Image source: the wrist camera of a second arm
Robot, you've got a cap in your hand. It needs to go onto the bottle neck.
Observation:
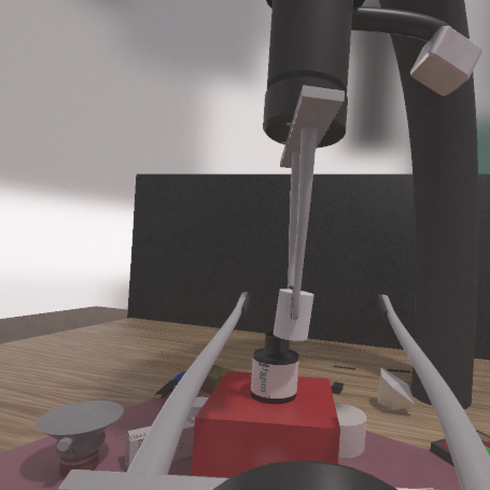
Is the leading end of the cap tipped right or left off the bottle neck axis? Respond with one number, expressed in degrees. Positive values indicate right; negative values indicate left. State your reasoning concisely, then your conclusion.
Leading end at (290, 335)
10 mm back along its center line: (292, 321)
If it were straight, that would be at (291, 321)
The difference has a component of 1.2 px right
At about 1.44 px/mm, that's 1.2 / 1.44 = 0.8 mm
Its top leans asin(0.8 / 10) = 5° that way, so its leading end points left
So: -5

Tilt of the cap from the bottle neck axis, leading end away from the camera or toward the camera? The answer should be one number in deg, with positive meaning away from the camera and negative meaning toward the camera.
2

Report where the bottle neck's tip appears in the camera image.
(277, 334)

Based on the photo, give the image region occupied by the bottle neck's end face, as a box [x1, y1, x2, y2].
[265, 331, 289, 337]

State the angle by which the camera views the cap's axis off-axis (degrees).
76

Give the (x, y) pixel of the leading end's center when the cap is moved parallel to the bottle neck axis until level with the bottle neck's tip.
(290, 339)

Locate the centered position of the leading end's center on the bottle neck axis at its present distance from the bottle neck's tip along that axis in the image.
(277, 330)
